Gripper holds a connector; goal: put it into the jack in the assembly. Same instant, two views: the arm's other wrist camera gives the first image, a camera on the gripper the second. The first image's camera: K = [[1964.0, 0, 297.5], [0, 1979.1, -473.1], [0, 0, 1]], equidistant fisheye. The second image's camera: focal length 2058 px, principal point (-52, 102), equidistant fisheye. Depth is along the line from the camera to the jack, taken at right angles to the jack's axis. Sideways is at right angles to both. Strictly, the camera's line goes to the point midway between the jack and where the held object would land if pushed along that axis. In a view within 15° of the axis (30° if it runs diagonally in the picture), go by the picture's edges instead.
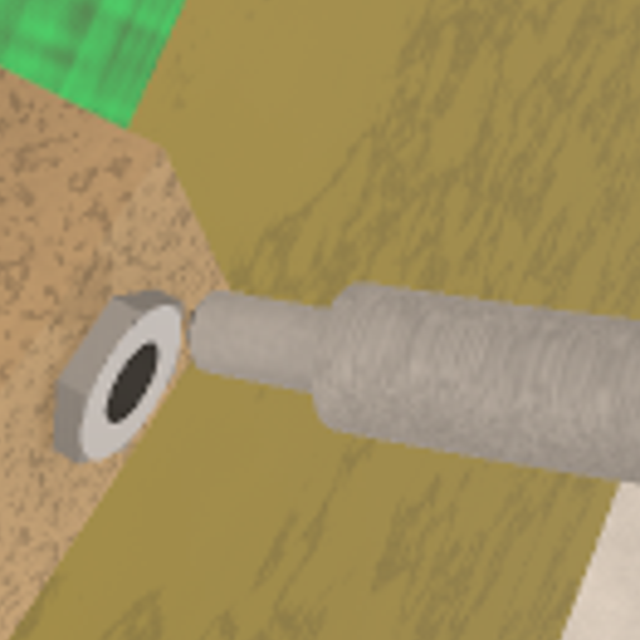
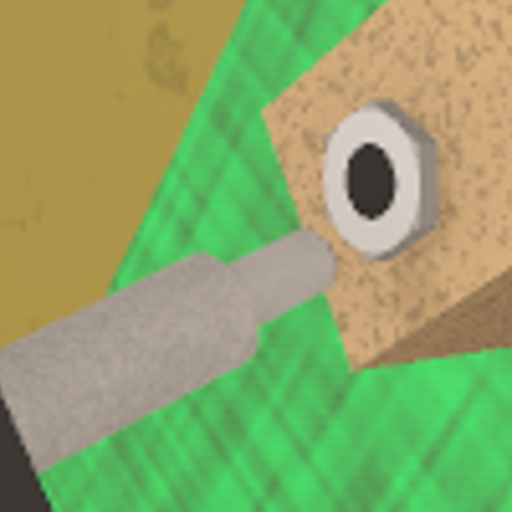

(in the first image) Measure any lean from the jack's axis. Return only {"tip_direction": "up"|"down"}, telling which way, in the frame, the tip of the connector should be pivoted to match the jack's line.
{"tip_direction": "up"}
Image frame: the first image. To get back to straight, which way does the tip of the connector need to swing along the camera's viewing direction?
Toward the camera
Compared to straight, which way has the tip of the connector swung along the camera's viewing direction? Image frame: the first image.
Away from the camera
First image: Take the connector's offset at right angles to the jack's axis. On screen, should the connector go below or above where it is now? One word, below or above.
below
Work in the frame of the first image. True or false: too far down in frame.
False
